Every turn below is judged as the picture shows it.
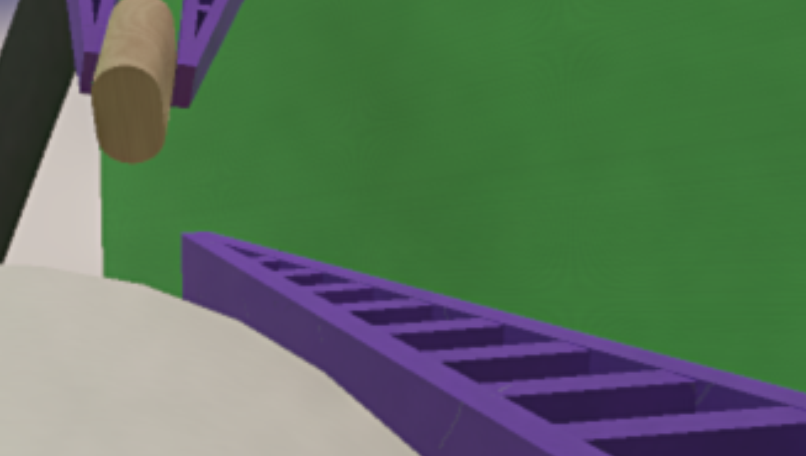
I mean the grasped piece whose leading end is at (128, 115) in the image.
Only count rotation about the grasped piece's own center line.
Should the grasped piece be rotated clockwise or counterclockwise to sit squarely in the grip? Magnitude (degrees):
Clockwise, 14°
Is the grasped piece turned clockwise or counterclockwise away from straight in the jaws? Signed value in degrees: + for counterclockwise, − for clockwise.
14
